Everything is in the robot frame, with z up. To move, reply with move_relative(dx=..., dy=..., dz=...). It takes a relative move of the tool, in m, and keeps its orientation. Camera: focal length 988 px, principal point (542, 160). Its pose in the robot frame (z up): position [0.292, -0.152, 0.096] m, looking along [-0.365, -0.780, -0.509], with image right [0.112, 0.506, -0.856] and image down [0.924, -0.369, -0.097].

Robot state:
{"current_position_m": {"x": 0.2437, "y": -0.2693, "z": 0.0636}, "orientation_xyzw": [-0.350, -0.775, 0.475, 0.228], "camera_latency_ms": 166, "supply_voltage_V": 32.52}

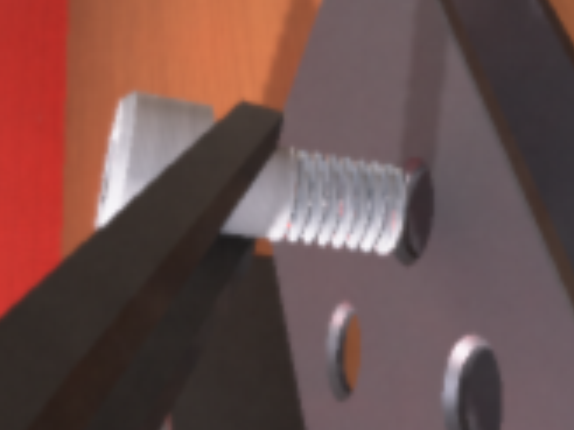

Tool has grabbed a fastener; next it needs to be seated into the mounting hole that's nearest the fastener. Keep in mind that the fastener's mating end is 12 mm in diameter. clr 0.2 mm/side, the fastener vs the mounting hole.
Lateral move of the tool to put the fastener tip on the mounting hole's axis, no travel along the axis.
move_relative(dx=0.0000, dy=0.0000, dz=0.0000)
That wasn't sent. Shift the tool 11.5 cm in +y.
move_relative(dx=0.0000, dy=0.1150, dz=0.0000)
